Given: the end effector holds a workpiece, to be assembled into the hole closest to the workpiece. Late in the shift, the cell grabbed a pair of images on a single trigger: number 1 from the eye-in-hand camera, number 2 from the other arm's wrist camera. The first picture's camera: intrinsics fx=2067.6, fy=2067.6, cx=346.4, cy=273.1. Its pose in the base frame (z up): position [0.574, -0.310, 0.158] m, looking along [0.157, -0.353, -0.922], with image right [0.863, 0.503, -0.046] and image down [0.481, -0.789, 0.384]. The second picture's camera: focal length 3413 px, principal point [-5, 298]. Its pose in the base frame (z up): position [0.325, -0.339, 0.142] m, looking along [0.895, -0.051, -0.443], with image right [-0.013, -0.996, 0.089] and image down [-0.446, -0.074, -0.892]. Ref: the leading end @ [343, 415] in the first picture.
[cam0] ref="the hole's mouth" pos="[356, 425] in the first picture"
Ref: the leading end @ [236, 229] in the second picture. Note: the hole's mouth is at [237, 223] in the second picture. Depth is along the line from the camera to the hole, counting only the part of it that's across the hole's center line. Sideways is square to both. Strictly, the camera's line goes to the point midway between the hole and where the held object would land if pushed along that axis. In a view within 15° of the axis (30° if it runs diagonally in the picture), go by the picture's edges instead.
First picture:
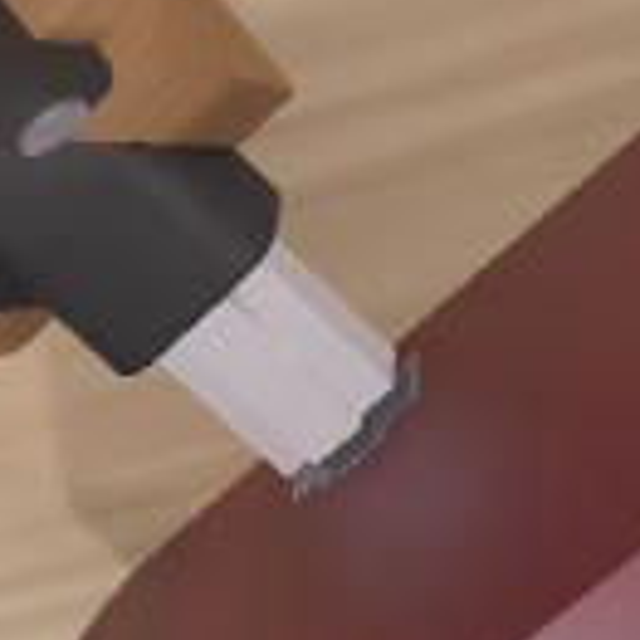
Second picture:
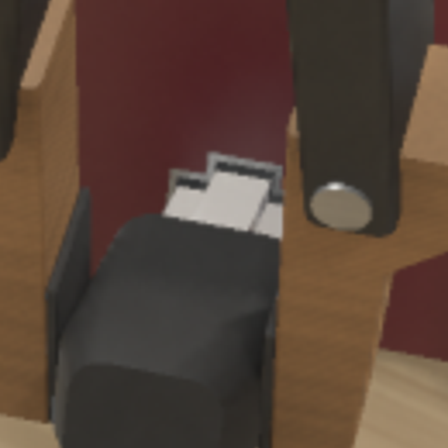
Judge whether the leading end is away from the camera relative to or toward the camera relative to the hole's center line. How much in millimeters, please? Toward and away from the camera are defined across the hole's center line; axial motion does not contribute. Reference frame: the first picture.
away, 0.1 mm
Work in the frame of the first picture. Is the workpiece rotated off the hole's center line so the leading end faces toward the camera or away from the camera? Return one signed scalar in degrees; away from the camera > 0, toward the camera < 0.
0
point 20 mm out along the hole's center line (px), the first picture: [174, 254]
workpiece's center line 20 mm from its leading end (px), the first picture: [159, 244]
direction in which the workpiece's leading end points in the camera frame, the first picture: [0.70, 0.67, 0.24]
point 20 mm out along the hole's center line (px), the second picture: [193, 314]
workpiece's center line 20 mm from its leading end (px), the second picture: [193, 321]
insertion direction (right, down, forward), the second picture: [0.25, -0.41, 0.88]
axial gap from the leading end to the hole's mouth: 1.3 mm
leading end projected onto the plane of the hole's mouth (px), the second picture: [239, 224]
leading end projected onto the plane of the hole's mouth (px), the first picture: [355, 426]
